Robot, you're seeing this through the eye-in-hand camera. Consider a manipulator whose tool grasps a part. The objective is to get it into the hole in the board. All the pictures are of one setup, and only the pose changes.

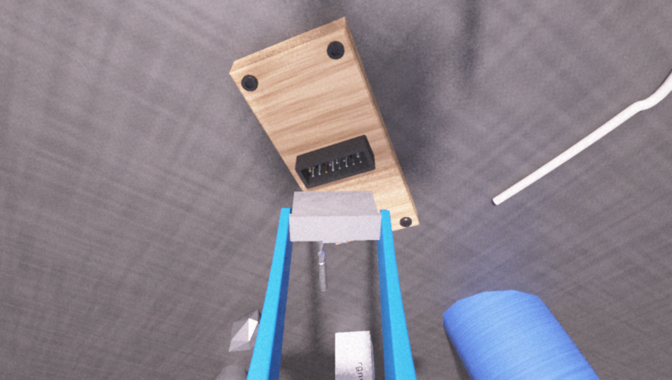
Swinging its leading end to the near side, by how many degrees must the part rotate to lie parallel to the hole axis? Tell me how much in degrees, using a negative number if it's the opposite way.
16
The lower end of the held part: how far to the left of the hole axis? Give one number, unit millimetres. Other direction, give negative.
0
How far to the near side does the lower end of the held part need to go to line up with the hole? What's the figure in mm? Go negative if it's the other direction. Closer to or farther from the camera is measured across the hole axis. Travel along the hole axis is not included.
-5
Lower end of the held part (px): (333, 201)
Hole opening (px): (335, 168)
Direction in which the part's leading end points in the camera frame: [-0.04, -0.45, 0.89]

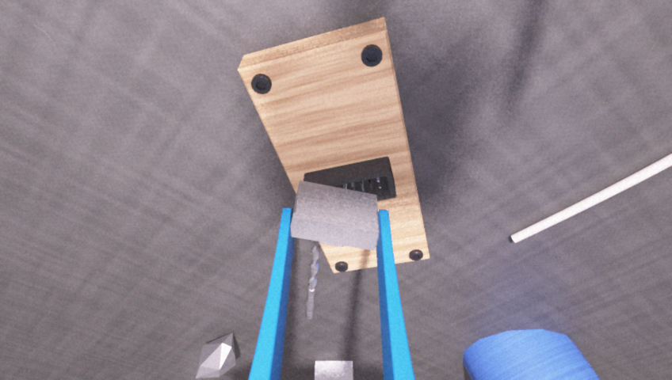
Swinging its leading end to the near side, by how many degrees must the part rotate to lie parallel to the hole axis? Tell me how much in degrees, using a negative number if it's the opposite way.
0
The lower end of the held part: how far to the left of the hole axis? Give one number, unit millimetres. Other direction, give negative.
5
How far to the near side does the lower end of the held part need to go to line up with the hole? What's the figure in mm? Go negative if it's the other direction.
1
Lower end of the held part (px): (335, 195)
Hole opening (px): (349, 193)
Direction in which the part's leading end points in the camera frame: [0.01, -0.68, 0.74]

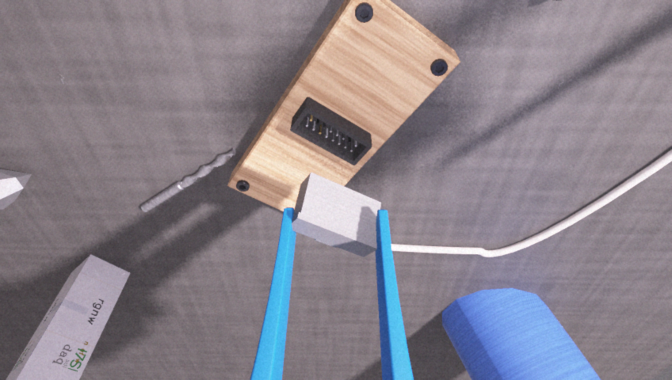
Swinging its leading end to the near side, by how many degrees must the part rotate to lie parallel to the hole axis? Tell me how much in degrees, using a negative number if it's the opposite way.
-14
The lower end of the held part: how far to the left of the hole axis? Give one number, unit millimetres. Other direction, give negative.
-4
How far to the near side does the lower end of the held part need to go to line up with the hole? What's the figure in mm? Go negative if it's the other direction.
3
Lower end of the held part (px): (341, 192)
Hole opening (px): (331, 138)
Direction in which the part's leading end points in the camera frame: [0.16, -0.82, 0.54]

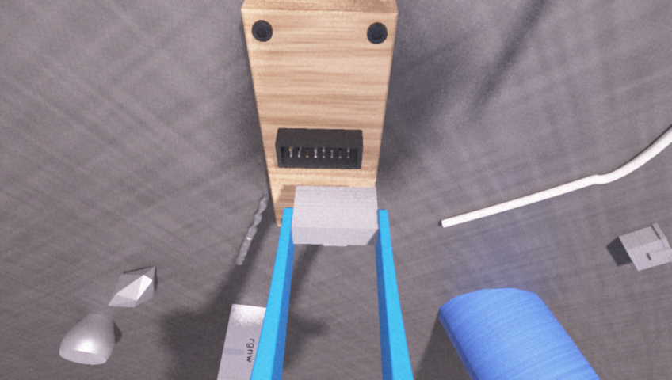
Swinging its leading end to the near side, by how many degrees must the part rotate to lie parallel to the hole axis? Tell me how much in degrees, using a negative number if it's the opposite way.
1
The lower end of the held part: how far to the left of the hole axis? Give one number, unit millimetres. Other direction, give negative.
-6
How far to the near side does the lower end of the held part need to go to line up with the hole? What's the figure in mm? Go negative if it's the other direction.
5
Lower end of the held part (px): (335, 194)
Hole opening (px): (319, 156)
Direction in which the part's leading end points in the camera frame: [0.02, -0.74, 0.67]

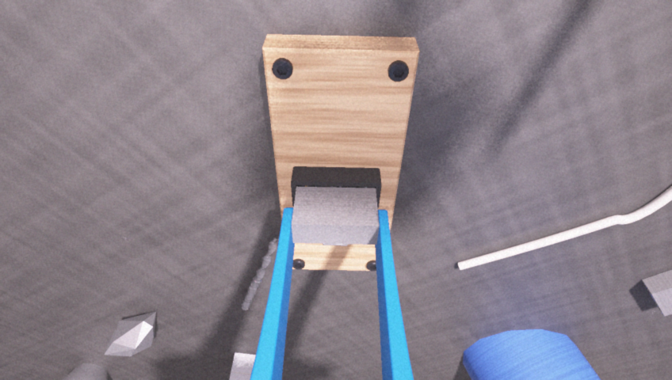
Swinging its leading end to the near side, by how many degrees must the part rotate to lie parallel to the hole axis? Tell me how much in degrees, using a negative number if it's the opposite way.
0
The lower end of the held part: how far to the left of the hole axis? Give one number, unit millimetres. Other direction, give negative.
0
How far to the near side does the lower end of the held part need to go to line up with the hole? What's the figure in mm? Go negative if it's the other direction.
0
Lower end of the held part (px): (335, 195)
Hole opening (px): (335, 195)
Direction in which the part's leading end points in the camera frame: [0.01, -0.68, 0.74]

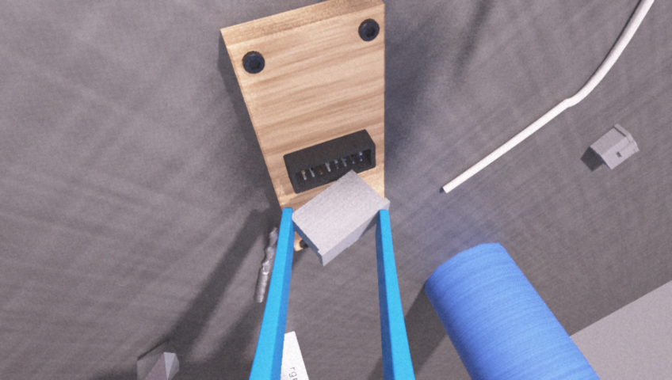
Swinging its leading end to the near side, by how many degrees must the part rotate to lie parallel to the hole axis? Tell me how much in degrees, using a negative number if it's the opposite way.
-13
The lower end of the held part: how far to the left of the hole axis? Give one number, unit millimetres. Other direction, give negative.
8
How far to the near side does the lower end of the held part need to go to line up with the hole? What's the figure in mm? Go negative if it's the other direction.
2
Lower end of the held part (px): (321, 197)
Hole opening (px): (334, 169)
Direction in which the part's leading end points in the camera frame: [-0.65, -0.64, 0.40]

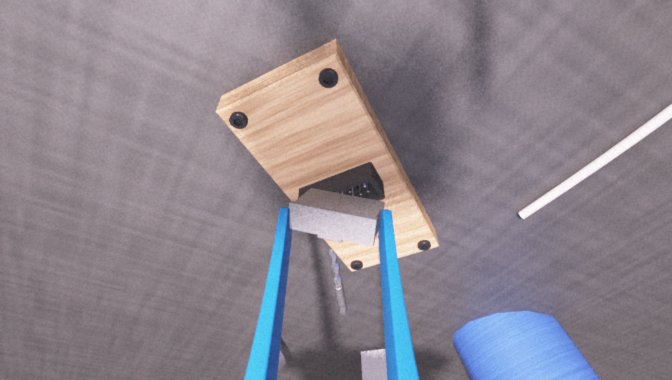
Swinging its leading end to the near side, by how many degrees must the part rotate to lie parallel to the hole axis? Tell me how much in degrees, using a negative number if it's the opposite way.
27
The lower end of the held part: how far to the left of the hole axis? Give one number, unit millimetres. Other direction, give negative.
-2
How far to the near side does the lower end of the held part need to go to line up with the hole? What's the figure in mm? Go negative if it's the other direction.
-4
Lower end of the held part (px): (346, 205)
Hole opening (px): (340, 201)
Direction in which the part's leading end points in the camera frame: [0.30, -0.29, 0.91]

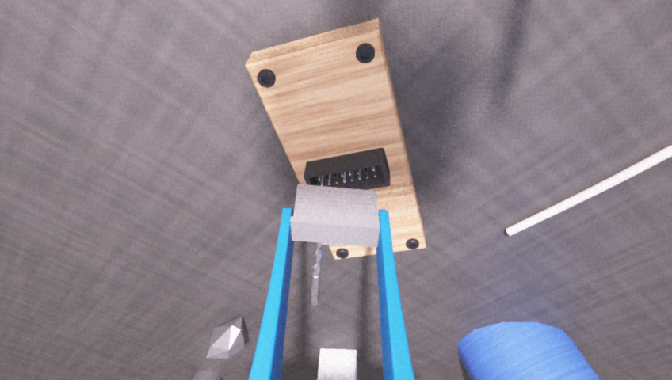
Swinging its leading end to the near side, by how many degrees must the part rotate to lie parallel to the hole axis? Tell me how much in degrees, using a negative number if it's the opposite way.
0
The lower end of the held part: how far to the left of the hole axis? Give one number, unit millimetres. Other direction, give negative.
3
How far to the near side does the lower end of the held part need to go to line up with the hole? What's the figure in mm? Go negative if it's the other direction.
-3
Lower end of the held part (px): (335, 195)
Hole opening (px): (346, 180)
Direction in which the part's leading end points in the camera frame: [0.01, -0.68, 0.74]
